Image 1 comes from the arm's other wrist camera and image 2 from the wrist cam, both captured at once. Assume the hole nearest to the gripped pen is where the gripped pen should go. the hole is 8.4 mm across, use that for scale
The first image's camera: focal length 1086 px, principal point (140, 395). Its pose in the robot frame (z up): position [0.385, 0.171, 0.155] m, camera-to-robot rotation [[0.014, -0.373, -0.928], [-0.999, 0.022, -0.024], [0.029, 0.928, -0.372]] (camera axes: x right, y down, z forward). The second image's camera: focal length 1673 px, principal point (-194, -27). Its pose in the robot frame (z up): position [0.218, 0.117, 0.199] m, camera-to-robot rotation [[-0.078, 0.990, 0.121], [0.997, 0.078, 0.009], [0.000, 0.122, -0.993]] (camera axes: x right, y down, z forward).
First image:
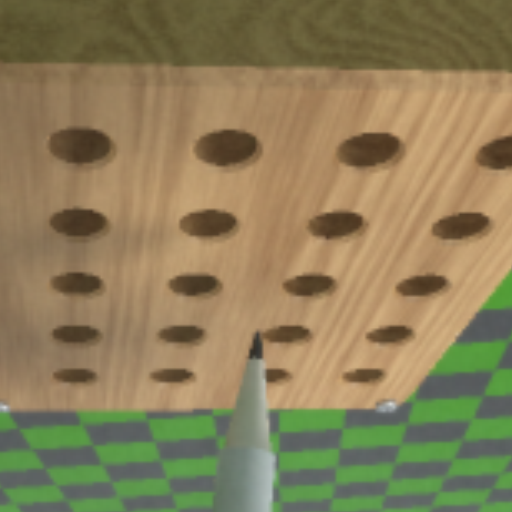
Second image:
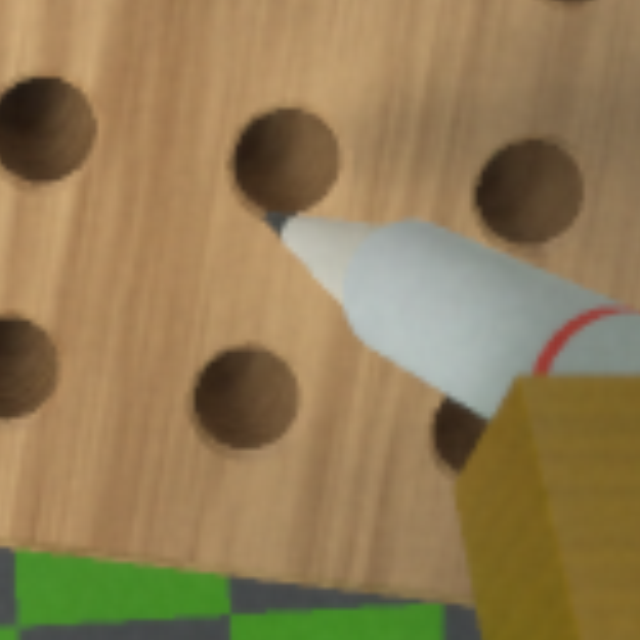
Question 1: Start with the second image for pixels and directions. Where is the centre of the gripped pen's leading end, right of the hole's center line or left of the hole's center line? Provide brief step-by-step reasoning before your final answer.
Leading end at (269, 217), hole at (289, 163)
Gap along the axis ≈ 17.2 mm
Pushed straight in, it lands at (208, 158)
Its miss has a component of 81.6 px left
Scale that way ≈ 12.92 px/mm
Offset = 81.6 / 12.92 = 6.3 mm
Final answer: Left

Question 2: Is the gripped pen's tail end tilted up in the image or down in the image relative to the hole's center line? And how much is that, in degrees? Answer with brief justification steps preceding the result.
Leading end at (269, 217)
30 mm back along its center line: (526, 349)
If it were straight, that would be at (435, 379)
The difference has a component of 27.4 px up in the image
At about 19.69 px/mm, that's 27.4 / 19.69 = 1.4 mm
Its tail end leans asin(1.4 / 30) = 3° that way, so its leading end points down in the image
Final answer: 3° up

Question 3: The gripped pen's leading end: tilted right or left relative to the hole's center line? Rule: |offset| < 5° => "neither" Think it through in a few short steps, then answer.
Leading end at (269, 217)
30 mm back along its center line: (526, 349)
If it were straight, that would be at (435, 379)
The difference has a component of 92.8 px right
At about 20.23 px/mm, that's 92.8 / 20.23 = 4.6 mm
Its tail end leans asin(4.6 / 30) = 9° that way, so its leading end points left
Final answer: Left
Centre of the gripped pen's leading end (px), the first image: (258, 331)
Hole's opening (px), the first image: (207, 227)
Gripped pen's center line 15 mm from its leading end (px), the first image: (248, 431)
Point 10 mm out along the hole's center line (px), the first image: (211, 287)
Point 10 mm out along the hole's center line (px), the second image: (329, 196)
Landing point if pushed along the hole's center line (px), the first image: (250, 226)

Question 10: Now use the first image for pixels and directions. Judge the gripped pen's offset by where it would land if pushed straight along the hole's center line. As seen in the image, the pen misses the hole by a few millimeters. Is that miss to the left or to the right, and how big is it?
To the right, 6.3 mm

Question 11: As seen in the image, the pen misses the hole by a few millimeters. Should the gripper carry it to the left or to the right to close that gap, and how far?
To the left, 6.3 mm
